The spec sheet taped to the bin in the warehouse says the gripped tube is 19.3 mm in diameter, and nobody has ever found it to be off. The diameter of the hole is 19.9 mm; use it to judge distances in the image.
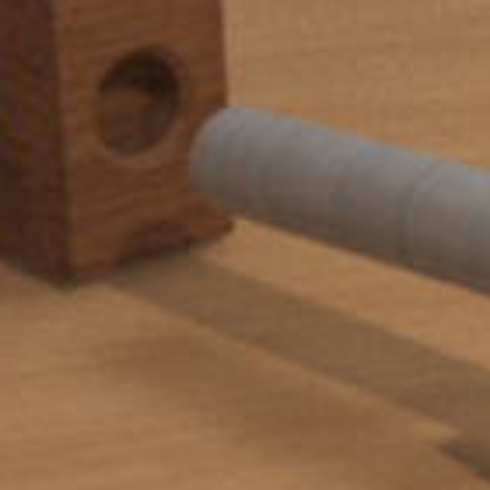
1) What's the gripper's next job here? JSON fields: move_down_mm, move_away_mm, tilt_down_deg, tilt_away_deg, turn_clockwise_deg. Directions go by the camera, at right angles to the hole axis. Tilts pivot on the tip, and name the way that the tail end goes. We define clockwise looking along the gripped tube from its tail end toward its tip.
{"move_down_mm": -3.4, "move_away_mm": 3.6, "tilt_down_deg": 2, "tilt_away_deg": 0, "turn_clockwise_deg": 0}

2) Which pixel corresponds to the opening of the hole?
[143, 107]

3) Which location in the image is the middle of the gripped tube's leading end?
[233, 158]

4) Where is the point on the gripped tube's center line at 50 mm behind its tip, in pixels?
[423, 214]

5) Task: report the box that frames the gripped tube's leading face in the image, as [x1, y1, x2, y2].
[189, 105, 275, 211]

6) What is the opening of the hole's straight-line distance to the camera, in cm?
47.8 cm

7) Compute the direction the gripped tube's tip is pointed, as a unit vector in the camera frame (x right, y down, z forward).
[-0.72, -0.13, 0.68]

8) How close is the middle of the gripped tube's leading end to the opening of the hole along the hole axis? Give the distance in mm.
34.3 mm

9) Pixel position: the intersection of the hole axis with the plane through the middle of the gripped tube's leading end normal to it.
[254, 146]

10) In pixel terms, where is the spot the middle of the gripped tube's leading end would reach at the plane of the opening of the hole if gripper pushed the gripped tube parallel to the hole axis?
[122, 119]

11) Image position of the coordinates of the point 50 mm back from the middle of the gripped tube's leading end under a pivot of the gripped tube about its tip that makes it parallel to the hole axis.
[418, 225]

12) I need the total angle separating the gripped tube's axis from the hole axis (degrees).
2°
